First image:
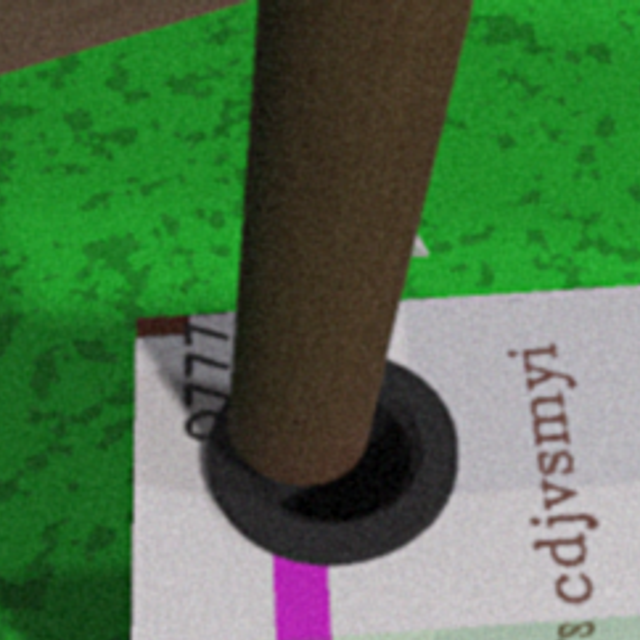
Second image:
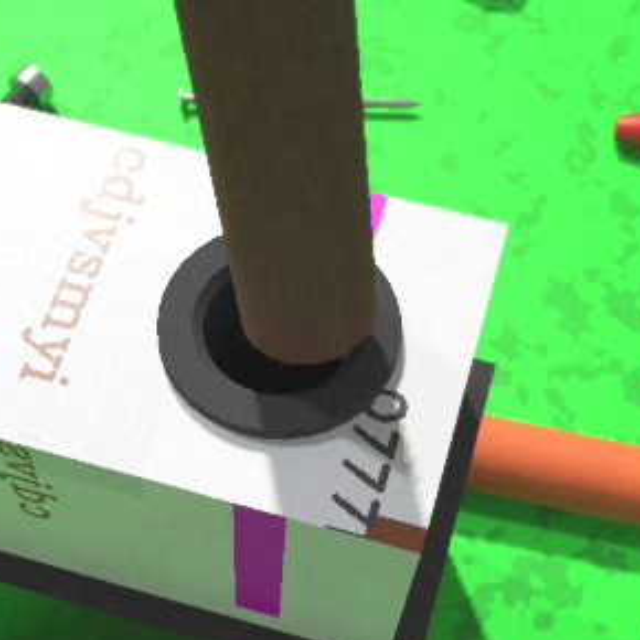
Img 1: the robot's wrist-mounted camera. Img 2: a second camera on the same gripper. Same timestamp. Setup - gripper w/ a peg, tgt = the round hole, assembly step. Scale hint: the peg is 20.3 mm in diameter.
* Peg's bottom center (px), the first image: [298, 423]
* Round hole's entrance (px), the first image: [332, 448]
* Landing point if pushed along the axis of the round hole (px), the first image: [302, 449]
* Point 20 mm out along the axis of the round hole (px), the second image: [282, 243]
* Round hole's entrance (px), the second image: [279, 322]
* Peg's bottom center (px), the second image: [309, 309]

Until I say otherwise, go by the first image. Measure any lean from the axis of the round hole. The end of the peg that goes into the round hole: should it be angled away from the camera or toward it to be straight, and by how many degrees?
Toward the camera, 5°

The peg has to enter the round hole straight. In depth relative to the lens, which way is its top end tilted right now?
Toward the lens
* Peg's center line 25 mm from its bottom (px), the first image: [315, 312]
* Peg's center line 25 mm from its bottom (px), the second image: [291, 185]

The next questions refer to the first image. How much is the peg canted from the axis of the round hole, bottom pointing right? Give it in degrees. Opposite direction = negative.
-9

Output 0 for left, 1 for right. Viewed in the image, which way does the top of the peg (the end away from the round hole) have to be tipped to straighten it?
0
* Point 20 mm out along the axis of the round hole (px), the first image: [323, 358]
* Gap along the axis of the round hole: 6 mm
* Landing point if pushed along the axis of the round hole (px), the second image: [307, 331]
